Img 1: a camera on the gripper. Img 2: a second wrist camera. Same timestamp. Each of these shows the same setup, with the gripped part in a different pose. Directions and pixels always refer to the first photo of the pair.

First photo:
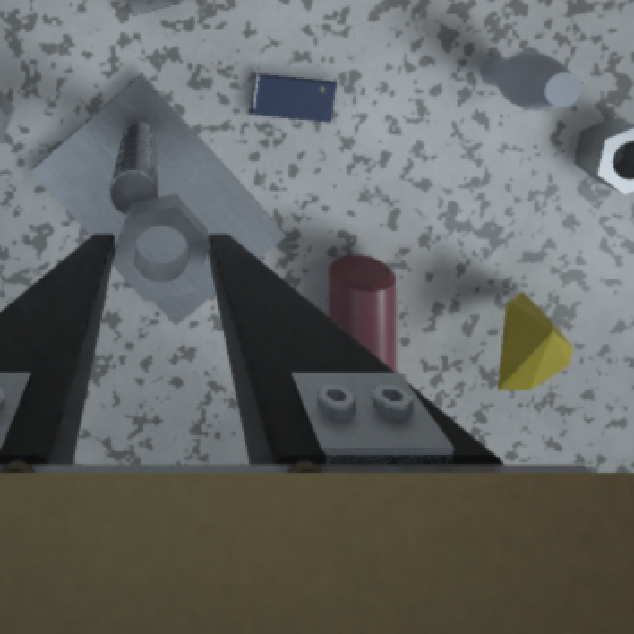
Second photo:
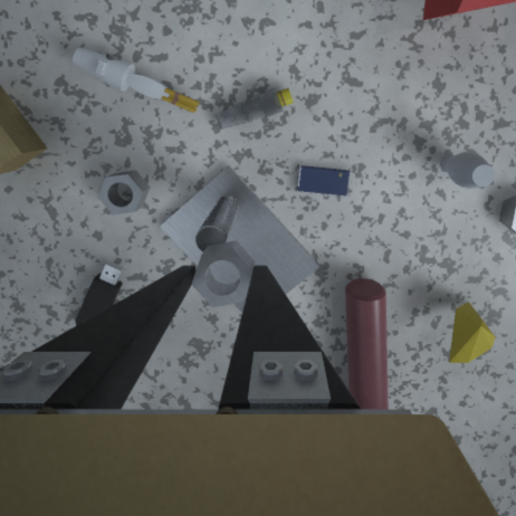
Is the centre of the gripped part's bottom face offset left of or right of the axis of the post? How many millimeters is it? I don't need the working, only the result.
9.7 mm right
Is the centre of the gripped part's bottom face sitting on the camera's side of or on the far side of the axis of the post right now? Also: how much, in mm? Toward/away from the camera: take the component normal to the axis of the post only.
12.4 mm to the far side

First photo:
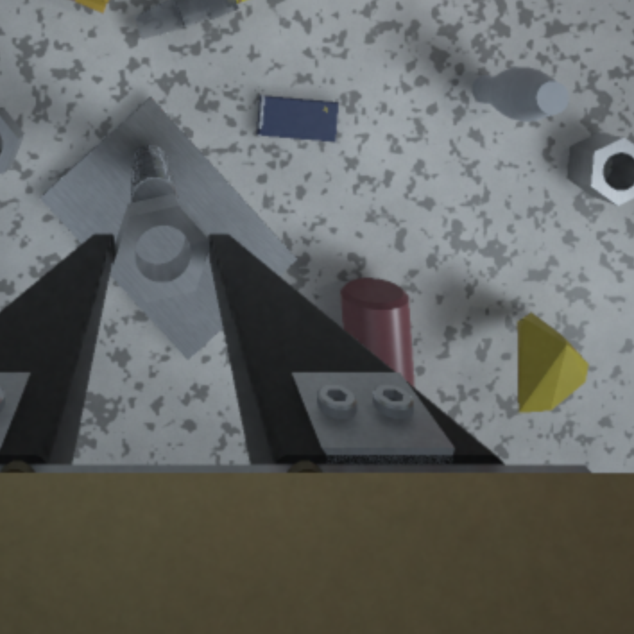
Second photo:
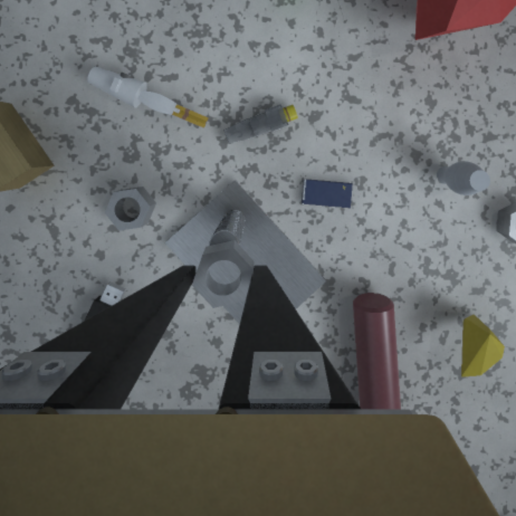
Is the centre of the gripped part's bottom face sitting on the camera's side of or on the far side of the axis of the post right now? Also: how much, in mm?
10.5 mm to the far side

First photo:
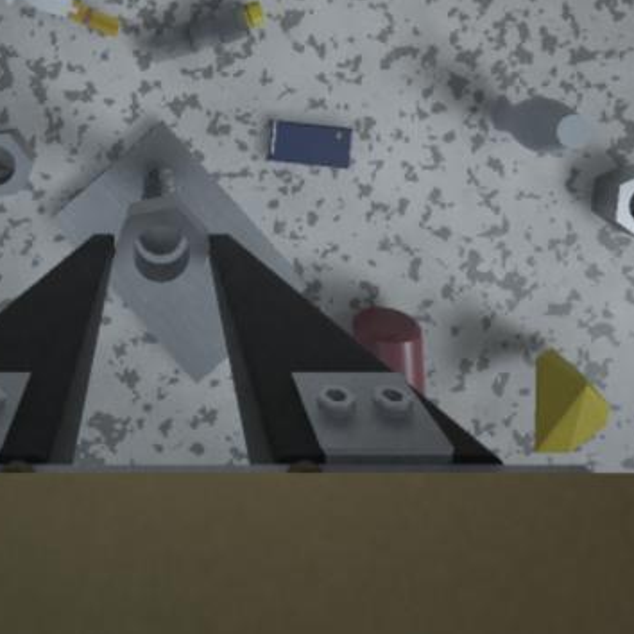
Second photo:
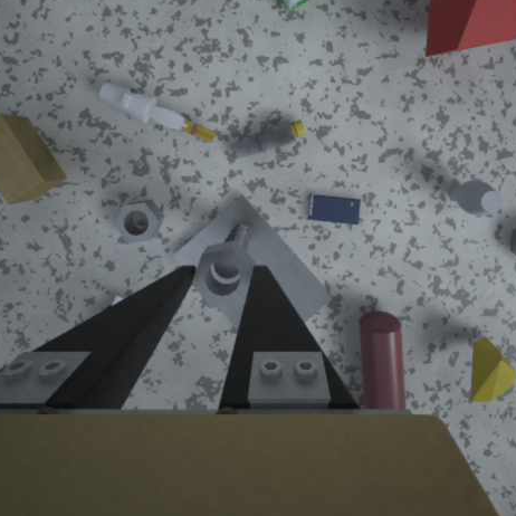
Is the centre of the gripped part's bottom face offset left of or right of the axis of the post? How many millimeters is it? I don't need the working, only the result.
0.2 mm right
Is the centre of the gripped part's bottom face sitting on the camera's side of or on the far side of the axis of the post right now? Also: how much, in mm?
0.0 mm

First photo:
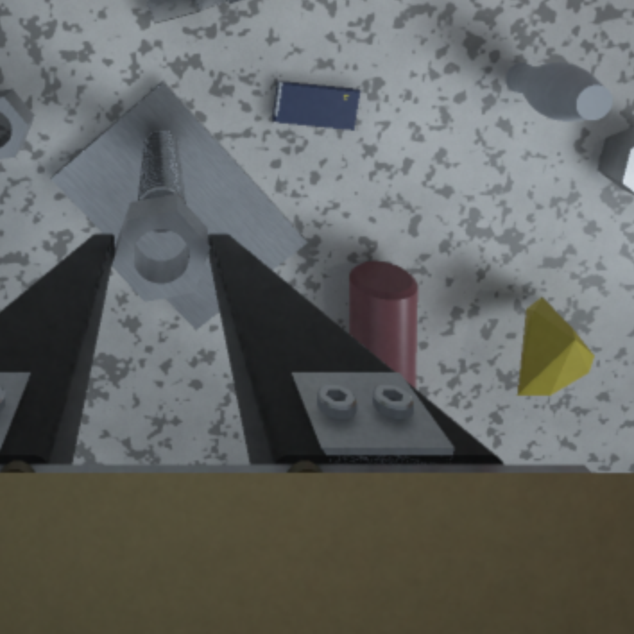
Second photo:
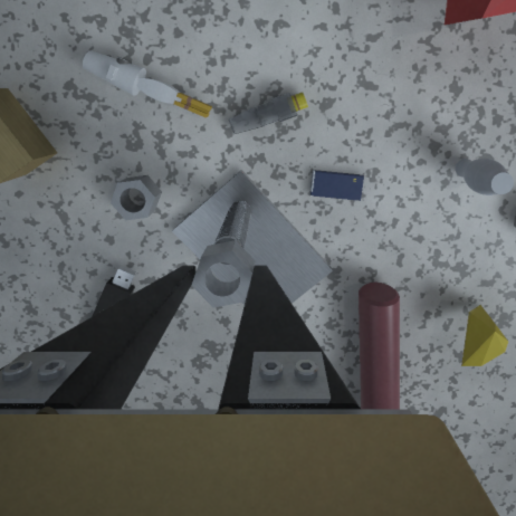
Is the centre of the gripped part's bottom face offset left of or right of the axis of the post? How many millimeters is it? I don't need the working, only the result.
0.2 mm left
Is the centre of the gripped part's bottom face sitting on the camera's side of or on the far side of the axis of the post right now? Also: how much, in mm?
7.7 mm to the far side

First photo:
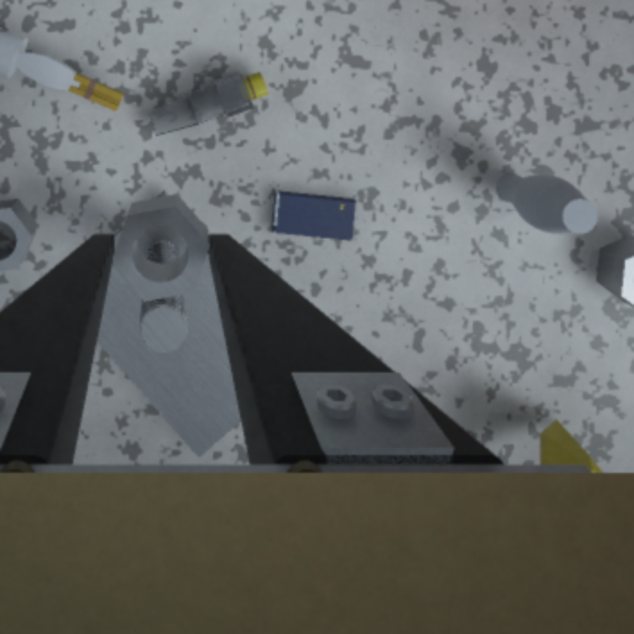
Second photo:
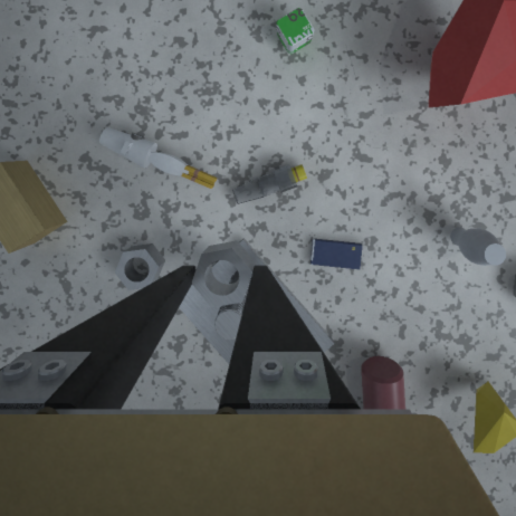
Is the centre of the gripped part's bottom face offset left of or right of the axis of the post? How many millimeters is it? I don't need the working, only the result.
0.1 mm left
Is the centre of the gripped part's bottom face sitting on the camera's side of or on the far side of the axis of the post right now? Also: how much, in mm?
30.6 mm to the camera's side

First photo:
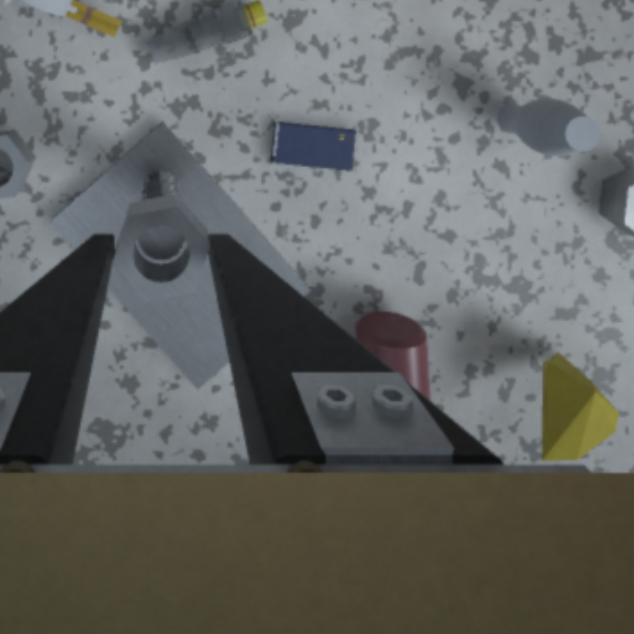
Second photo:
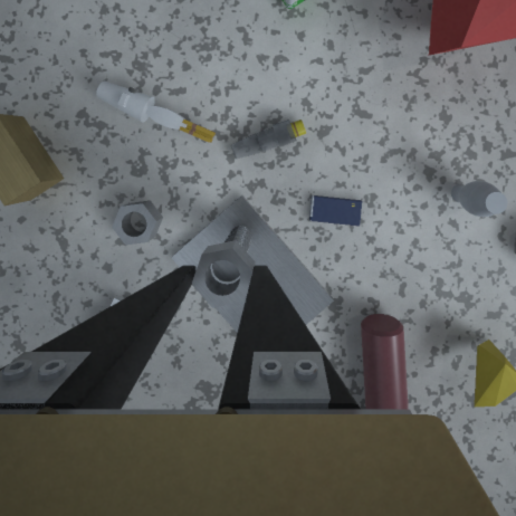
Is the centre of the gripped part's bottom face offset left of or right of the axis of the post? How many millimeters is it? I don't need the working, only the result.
0.0 mm
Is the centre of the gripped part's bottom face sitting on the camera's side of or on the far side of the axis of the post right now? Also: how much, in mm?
0.0 mm
